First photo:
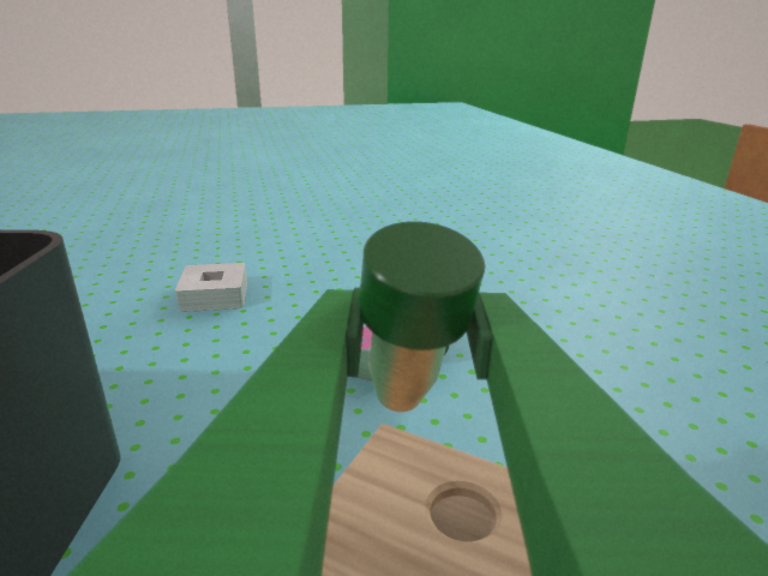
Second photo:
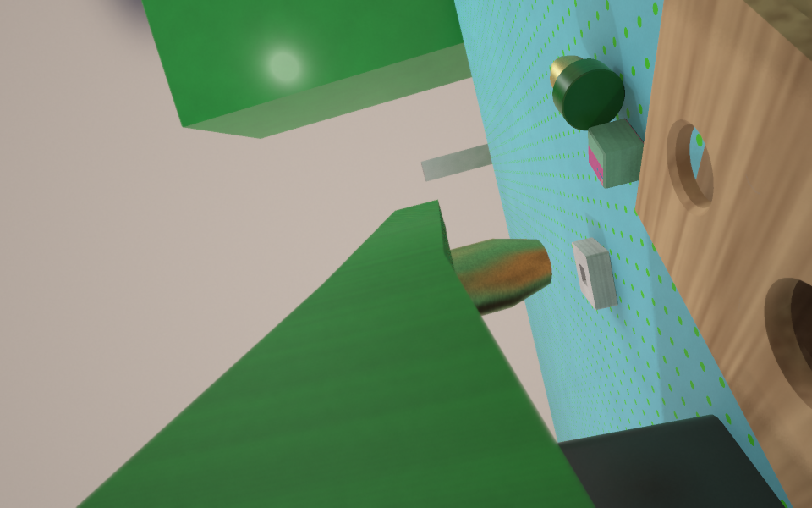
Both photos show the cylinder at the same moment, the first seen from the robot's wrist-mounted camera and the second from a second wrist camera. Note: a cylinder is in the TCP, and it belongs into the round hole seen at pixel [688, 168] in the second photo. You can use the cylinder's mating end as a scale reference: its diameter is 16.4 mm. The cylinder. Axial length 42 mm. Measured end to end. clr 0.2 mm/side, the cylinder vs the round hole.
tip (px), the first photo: x=399, y=393
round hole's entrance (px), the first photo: x=463, y=509
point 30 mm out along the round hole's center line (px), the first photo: x=473, y=415
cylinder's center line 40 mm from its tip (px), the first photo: x=423, y=262
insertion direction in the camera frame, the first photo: [-0.01, 0.90, 0.44]
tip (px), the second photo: x=540, y=262
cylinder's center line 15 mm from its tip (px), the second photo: x=479, y=278
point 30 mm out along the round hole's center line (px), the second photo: x=536, y=206
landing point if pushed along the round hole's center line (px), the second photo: x=675, y=230
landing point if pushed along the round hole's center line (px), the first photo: x=396, y=485
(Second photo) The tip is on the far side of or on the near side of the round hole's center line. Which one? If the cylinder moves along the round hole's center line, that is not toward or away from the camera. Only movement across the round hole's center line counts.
far side
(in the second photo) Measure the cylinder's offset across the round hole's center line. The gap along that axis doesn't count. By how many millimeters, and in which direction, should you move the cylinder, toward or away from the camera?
14.1 mm toward the camera
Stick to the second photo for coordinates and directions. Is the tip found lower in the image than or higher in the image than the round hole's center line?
lower
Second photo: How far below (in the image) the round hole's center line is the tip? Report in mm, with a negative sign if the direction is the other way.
12.0
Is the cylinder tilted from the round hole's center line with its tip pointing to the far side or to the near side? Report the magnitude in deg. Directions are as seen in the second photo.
far side, 15°
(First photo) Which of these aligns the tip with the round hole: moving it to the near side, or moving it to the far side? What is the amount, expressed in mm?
near side, 5.6 mm
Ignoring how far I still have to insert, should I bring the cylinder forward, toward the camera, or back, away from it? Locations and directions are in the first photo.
I should bring it forward.
